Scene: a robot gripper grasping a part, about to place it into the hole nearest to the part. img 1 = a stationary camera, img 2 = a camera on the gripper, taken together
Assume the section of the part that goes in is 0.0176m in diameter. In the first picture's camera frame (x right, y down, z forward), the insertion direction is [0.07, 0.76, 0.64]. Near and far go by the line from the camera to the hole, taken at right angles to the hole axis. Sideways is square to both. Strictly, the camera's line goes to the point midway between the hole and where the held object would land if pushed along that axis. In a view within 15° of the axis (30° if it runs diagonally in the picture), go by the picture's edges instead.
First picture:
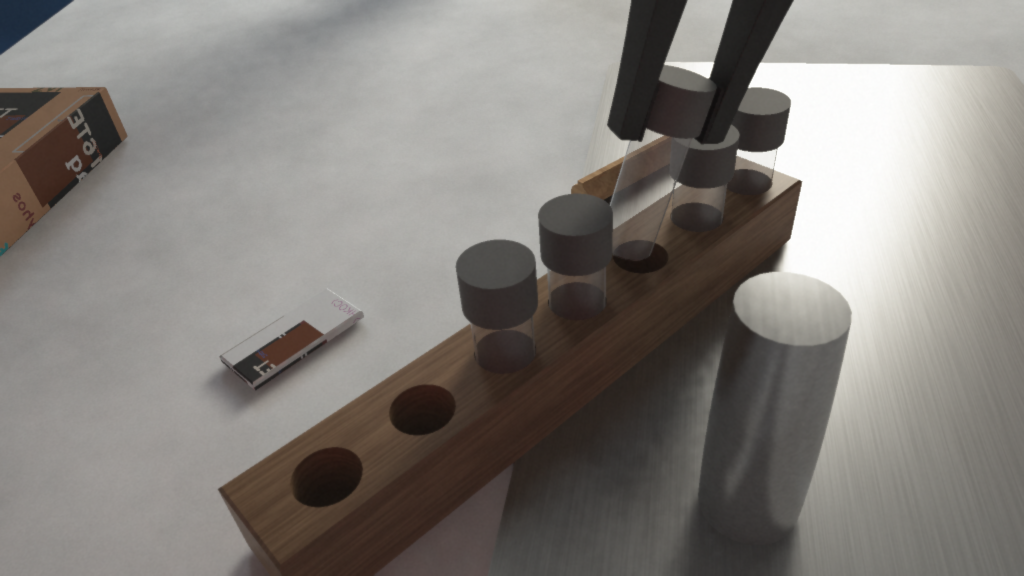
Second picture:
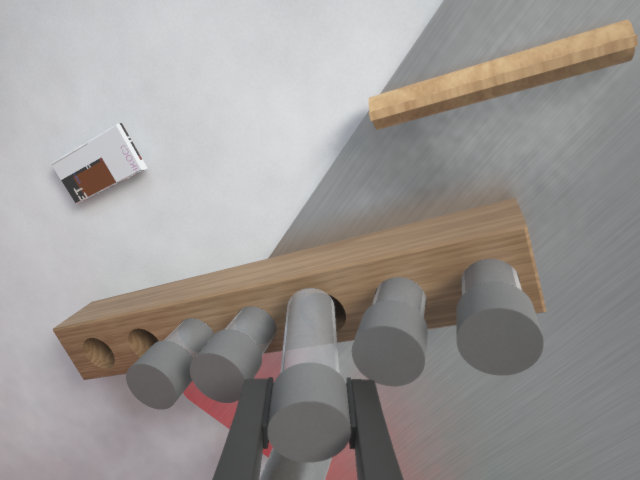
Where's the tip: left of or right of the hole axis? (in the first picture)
left
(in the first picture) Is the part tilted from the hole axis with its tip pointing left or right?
left
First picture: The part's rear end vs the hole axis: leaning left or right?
right
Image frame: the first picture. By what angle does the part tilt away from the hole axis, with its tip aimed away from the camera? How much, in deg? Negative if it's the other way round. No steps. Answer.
-8
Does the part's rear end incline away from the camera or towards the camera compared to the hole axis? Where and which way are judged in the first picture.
away
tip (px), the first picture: (624, 247)
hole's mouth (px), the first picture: (640, 256)
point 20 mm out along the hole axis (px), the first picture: (643, 205)
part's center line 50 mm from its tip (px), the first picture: (672, 104)
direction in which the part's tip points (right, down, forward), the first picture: [-0.20, 0.81, 0.55]
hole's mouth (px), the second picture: (322, 313)
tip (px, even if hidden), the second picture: (310, 307)
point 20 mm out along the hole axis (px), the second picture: (307, 345)
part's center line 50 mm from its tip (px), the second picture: (309, 408)
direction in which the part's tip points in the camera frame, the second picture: [-0.01, -0.41, 0.91]
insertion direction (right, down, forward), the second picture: [0.28, -0.39, 0.88]
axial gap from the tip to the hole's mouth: 2.4 mm
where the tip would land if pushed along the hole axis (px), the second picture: (312, 303)
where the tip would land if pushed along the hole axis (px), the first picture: (624, 253)
